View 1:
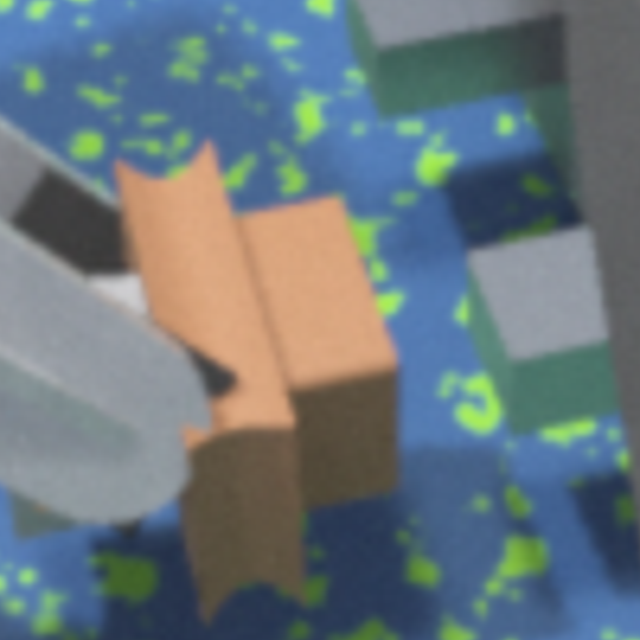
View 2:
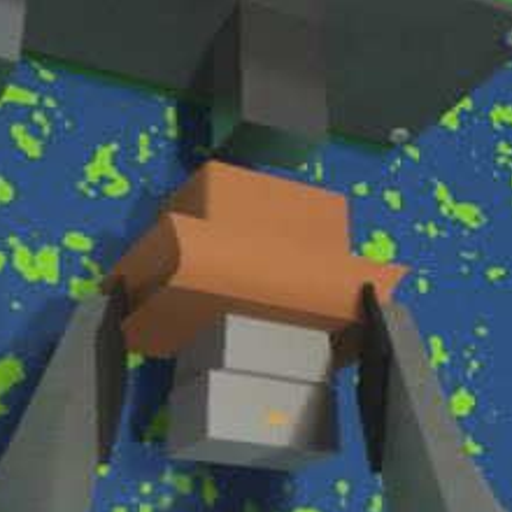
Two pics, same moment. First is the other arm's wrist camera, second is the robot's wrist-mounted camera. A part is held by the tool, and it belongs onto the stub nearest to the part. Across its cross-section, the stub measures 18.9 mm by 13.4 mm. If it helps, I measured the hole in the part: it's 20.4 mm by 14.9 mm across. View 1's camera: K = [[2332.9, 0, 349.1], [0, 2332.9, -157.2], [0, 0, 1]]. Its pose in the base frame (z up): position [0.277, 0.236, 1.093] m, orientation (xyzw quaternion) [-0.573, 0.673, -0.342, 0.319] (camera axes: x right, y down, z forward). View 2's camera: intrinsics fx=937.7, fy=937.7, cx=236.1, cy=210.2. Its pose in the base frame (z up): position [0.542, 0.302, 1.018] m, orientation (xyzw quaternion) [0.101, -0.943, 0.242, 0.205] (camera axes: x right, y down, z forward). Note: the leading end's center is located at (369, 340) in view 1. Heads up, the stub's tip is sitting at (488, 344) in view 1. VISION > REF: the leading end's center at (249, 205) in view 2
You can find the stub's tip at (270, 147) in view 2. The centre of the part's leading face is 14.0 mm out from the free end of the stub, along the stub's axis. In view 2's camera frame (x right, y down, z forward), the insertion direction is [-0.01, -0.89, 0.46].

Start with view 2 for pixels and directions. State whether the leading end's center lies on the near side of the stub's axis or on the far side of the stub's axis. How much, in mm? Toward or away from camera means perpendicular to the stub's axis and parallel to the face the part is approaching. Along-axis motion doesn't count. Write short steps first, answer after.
View 2: leading end at (249, 205), stub at (270, 147)
View 1: leading end at (369, 340), stub at (488, 344)
Let g be the gap along the axis, d the offset away from view 2's camera, and s the offset to the right in view 2
s ≈ -4.2 mm
In view 2 it looks 10.7 mm out along the axis: 0.86 g + 0.52 d + 0.01 s = 10.7
In view 1 it looks -3.6 mm across the axis (down is positive): 0.94 d + 0.34 s = -3.6
Solving: g = 13.9 mm, d = -2.3 mm
Answer: Near side, 2.3 mm
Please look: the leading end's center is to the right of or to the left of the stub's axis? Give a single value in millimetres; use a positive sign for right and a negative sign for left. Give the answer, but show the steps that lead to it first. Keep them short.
Leading end at (249, 205), stub at (270, 147)
Gap along the axis ≈ 14.0 mm
Pushed straight on, it lands at (248, 141)
Its miss has a component of 21.5 px left
Scale that way ≈ 5.1 px/mm
Offset = 21.5 / 5.1 = 4.2 mm
Answer: -4.2
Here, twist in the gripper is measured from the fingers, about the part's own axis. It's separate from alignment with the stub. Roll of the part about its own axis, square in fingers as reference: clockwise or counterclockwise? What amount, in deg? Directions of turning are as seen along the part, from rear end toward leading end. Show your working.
Across its leading end, its midline runs from (178, 187) to (315, 221)
Square in the fingers, that would run from (171, 205) to (327, 204)
So it's rolled about 28° clockwise
Answer: Clockwise, 28°
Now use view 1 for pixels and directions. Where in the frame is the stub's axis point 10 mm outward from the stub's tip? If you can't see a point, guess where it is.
(410, 361)
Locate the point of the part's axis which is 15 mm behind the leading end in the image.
(251, 365)
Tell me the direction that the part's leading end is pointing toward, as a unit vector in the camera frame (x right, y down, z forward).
[0.97, -0.17, 0.19]
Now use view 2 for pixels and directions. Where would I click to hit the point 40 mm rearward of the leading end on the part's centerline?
(252, 415)
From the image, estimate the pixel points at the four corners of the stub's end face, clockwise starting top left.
(242, 119), (328, 141), (295, 172), (212, 152)
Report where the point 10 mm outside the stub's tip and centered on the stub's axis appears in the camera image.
(271, 191)
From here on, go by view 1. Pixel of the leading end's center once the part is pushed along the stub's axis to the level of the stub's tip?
(477, 316)
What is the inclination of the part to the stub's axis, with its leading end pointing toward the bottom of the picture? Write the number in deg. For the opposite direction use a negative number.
0
